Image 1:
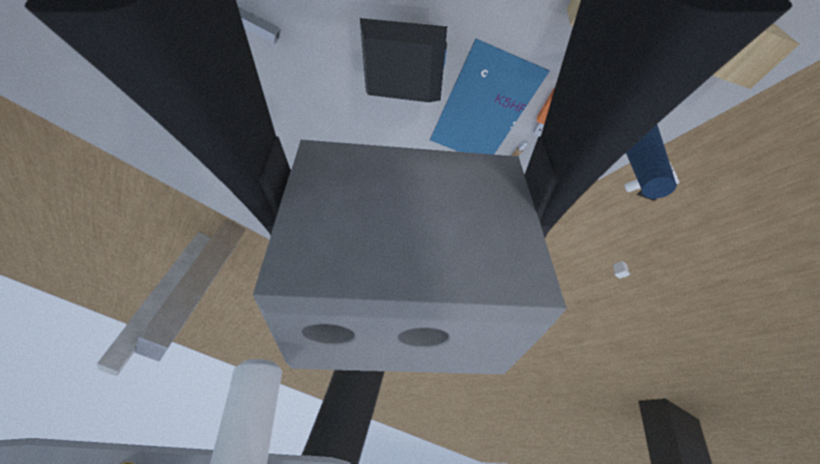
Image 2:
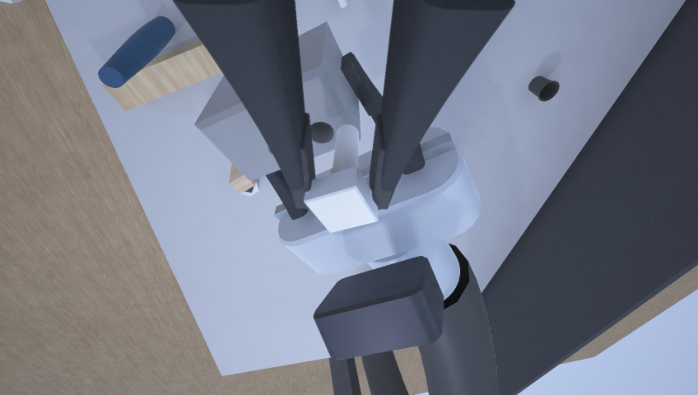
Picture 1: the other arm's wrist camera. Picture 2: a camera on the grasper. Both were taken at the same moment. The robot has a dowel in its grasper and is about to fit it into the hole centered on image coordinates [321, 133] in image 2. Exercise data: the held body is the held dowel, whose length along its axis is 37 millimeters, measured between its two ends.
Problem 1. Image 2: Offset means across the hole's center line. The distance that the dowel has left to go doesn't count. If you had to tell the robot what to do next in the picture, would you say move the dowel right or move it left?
I'd say move it left.
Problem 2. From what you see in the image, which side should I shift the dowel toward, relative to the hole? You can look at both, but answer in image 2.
The left
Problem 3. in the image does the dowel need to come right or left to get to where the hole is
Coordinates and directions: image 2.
left
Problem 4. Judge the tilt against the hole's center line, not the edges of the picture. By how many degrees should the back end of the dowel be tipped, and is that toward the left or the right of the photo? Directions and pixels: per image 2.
3°, toward the right.
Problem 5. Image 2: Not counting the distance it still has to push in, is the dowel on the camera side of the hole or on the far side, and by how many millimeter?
On the camera side, 5.2 mm.
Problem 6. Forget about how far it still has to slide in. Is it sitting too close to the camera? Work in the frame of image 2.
Yes
